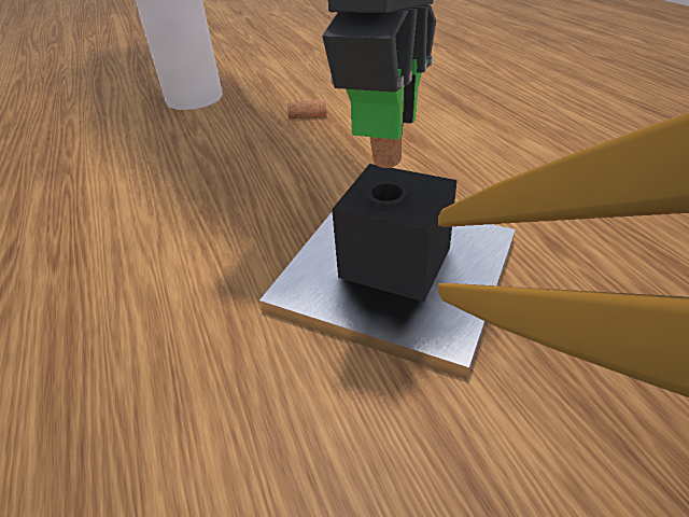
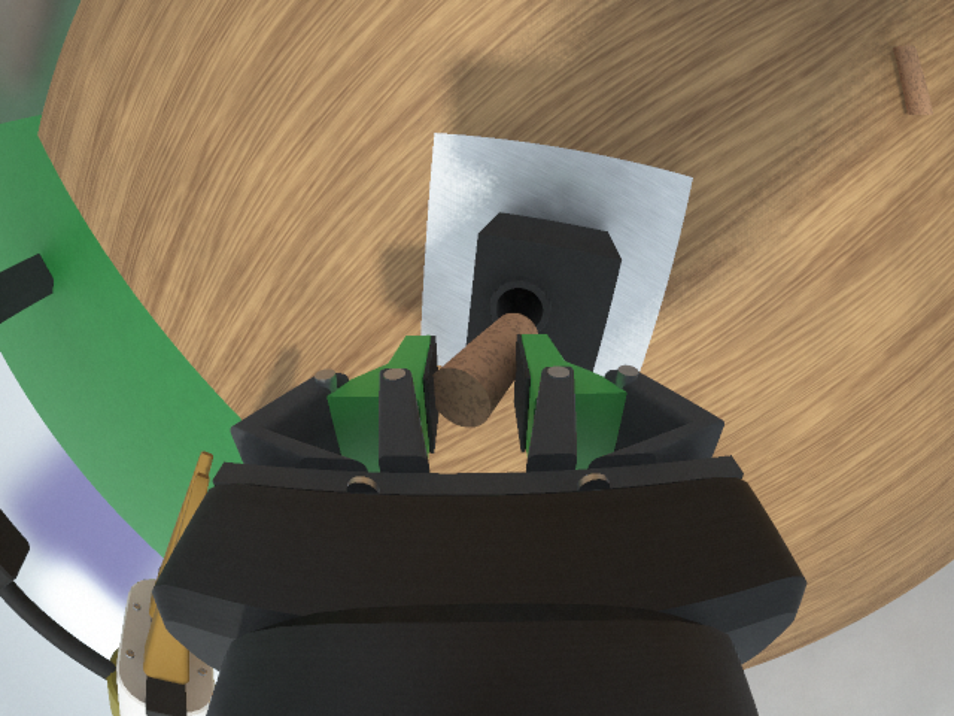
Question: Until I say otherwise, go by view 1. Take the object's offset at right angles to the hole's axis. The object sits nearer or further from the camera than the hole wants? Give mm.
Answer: Further, 1.1 mm.

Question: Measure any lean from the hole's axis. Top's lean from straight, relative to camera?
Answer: 15° toward the camera.

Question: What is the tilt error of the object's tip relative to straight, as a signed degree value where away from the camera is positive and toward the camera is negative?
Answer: +15°
